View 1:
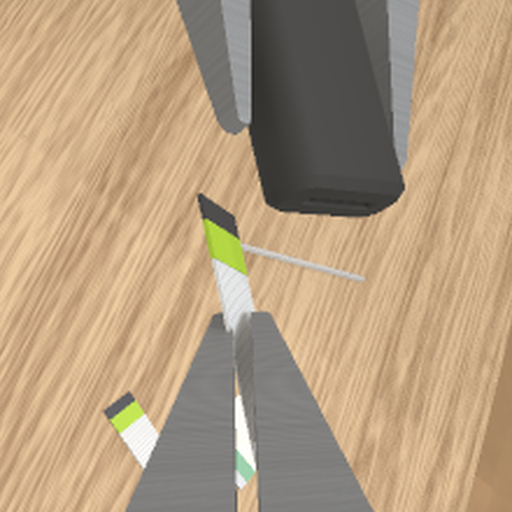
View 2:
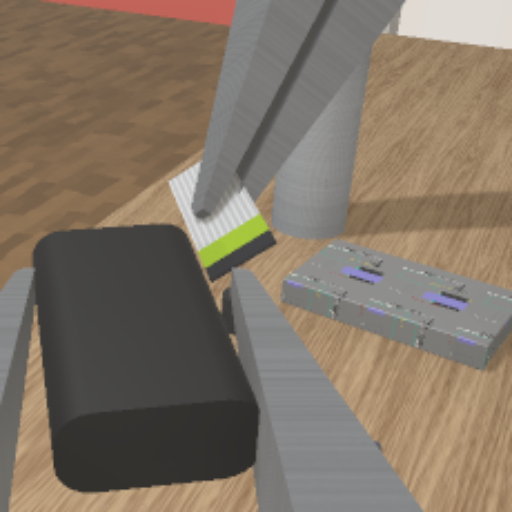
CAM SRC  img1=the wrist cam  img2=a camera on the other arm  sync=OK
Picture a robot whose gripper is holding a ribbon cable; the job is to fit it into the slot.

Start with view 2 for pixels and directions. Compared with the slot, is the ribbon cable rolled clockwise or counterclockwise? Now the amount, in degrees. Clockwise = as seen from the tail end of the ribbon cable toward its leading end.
Clockwise, 32.0 degrees

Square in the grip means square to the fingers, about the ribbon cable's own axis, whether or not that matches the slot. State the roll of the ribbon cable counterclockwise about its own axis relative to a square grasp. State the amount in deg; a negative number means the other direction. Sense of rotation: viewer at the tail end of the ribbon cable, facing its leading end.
21.7

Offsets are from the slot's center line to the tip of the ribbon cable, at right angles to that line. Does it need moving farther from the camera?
No.

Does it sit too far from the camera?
Yes.

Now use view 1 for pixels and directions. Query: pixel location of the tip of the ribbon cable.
(216, 205)

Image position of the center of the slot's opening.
(339, 204)

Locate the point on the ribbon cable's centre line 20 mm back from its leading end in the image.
(243, 331)

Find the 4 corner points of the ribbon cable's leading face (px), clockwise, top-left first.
(196, 194), (201, 193), (234, 216), (230, 217)

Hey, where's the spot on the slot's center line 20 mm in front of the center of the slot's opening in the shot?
(368, 319)

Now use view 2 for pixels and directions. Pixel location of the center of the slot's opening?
(108, 257)

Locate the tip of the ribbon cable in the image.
(243, 261)

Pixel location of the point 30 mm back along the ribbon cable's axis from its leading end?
(205, 185)

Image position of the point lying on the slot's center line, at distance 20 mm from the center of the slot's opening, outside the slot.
(95, 203)

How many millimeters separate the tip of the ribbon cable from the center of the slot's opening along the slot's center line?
0.5 mm

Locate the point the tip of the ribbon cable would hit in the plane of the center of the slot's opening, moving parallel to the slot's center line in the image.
(244, 263)

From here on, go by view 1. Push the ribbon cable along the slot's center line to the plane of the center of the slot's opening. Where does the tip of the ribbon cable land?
(215, 202)

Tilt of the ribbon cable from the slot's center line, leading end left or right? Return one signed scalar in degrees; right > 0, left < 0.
0.0

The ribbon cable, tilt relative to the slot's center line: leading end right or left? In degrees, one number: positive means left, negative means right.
0.0

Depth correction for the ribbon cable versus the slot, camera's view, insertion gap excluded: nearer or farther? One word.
farther

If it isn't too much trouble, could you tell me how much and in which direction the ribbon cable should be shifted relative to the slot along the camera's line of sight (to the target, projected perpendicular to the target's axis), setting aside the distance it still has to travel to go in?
13.4 mm away from the camera
